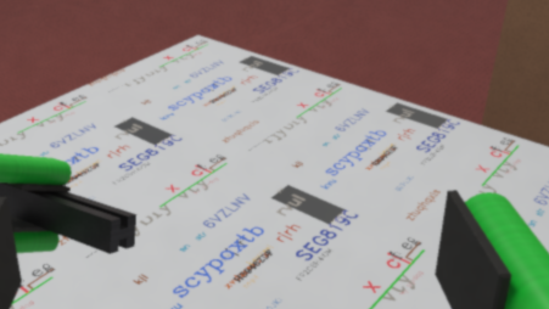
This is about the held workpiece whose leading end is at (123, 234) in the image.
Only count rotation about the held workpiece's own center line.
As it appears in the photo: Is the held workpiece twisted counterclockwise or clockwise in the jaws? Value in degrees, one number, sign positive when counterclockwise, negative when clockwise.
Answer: 10

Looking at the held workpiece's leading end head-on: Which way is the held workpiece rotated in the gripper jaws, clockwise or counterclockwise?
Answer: counterclockwise

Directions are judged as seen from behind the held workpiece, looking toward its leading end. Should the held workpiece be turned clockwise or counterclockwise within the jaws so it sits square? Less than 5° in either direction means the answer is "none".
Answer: counterclockwise
